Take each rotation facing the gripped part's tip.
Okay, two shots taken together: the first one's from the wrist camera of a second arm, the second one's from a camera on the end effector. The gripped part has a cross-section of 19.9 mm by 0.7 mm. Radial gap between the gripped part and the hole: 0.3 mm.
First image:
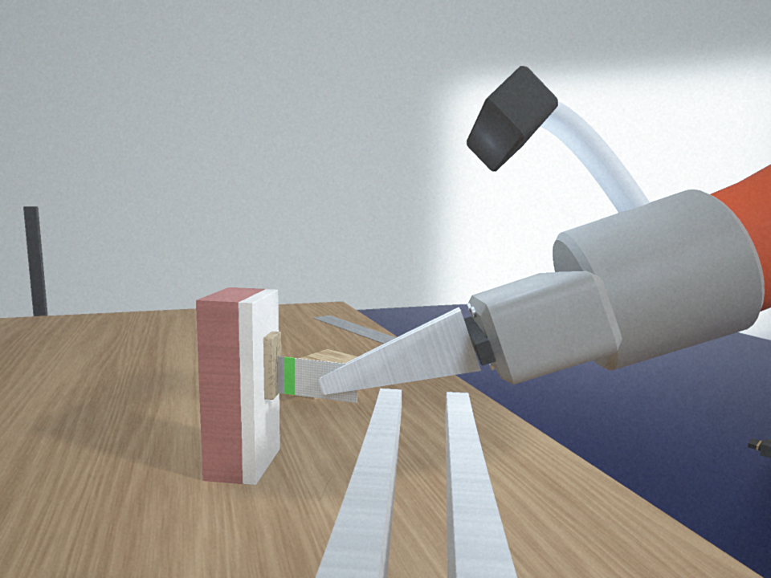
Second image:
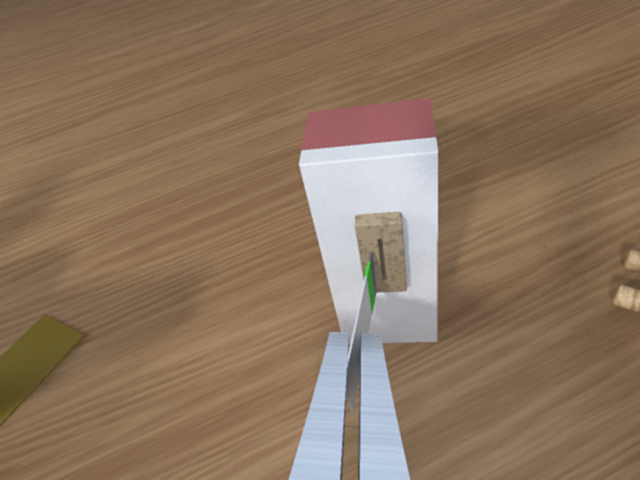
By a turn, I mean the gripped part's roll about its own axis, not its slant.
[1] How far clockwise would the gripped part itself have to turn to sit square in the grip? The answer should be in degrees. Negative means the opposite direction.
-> -7
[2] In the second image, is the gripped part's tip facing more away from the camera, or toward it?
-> Away
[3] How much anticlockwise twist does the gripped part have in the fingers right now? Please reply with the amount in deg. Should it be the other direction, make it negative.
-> -7
